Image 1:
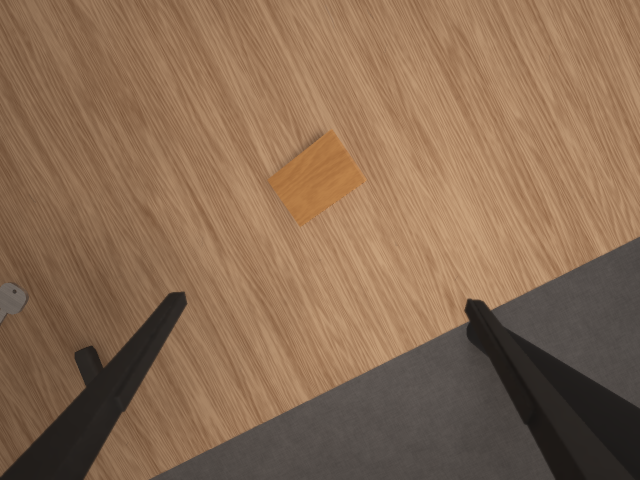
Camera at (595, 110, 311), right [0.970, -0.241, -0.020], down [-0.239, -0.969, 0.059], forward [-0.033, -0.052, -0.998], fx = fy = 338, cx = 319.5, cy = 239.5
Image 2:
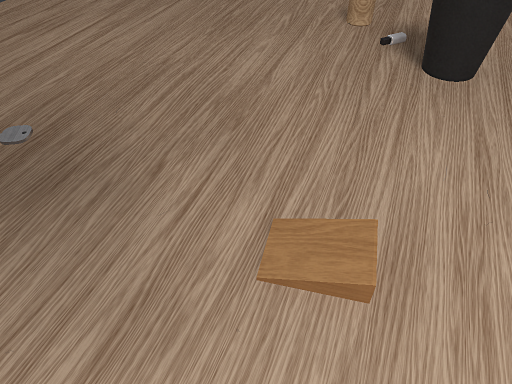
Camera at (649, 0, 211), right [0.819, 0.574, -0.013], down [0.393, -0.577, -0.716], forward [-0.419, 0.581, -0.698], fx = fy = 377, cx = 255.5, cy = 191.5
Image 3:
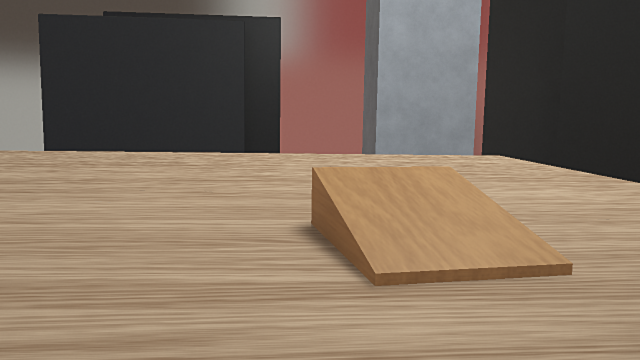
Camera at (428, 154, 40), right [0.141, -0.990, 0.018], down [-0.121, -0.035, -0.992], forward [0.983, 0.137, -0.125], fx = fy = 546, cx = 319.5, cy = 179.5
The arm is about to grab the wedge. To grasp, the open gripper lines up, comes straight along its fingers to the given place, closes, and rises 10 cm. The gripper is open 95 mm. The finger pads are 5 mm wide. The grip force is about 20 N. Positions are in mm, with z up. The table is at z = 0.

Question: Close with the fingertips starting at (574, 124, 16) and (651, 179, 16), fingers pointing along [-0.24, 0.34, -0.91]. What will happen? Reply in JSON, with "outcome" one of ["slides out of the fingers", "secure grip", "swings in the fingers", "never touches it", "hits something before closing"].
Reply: {"outcome": "slides out of the fingers"}
